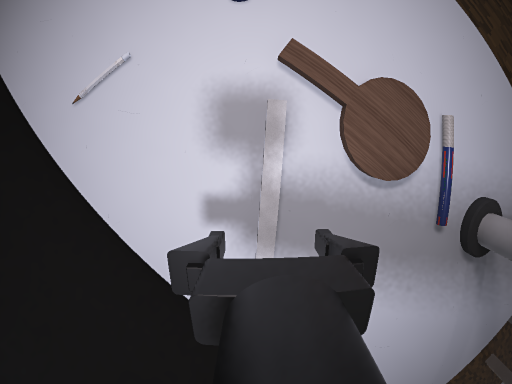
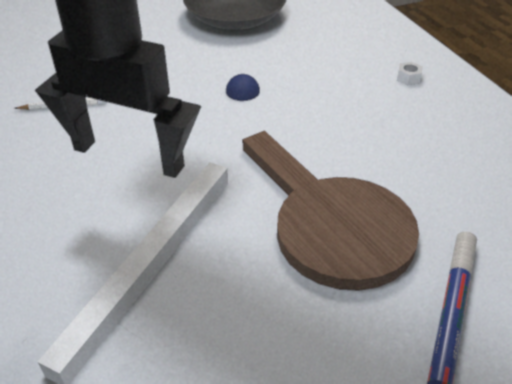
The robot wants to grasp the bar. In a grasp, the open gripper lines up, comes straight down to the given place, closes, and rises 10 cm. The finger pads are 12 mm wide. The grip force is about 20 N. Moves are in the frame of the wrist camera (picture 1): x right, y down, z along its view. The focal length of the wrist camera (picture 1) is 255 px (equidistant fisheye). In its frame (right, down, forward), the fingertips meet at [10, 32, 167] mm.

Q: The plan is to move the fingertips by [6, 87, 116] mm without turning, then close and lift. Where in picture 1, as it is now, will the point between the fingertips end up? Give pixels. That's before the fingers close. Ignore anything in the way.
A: [268, 293]

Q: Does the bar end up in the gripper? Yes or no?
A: Yes
